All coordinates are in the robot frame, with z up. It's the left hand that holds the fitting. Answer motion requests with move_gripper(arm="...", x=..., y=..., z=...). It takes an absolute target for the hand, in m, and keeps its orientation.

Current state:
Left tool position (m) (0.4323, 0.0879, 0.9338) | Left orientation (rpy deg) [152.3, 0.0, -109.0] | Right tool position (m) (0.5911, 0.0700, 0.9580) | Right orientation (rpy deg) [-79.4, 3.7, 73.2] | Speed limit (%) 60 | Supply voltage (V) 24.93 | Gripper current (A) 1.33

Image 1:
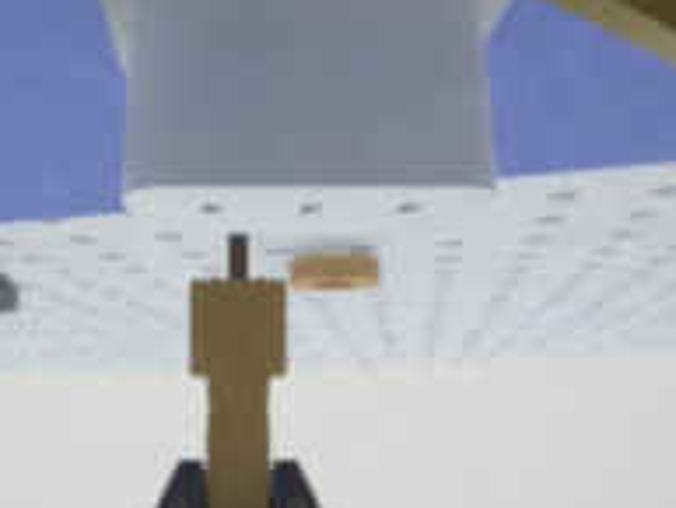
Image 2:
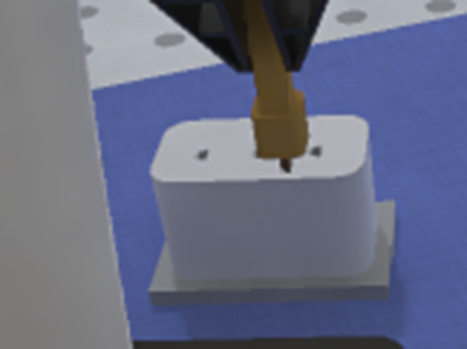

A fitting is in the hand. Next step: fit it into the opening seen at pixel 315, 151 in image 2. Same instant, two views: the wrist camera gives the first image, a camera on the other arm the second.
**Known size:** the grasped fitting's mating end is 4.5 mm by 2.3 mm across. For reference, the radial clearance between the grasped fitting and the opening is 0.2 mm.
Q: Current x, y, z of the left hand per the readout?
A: (0.4323, 0.0879, 0.9338)
